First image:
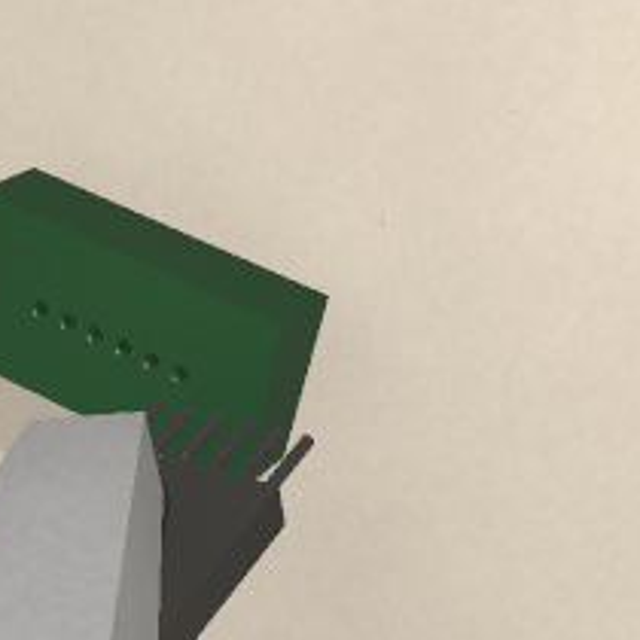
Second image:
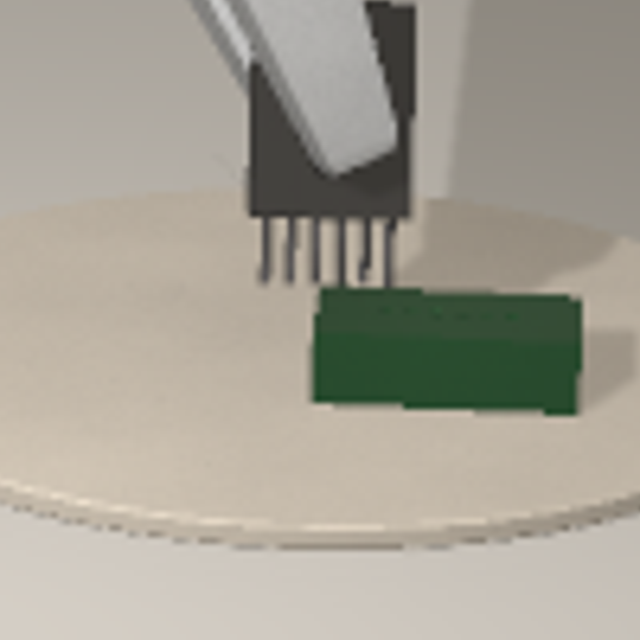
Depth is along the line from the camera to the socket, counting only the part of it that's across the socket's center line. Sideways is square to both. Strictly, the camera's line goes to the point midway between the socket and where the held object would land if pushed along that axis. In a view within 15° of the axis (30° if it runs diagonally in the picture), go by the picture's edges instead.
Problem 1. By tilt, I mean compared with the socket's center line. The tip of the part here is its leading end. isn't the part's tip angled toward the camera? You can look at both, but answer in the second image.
yes
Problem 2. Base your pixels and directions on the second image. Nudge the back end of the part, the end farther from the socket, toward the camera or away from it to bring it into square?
Toward the camera
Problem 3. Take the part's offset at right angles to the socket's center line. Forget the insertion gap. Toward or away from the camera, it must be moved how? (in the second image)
Toward the camera
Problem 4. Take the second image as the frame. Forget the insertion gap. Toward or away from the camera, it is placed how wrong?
Too far away from the camera
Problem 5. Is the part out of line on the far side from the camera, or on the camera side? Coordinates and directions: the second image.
On the far side from the camera, 0.8 mm.
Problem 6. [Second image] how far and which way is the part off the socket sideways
12.3 mm left
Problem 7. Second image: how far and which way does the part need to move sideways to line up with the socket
12.3 mm right
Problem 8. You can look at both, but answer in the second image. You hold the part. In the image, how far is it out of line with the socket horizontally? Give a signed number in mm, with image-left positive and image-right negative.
+12.3 mm
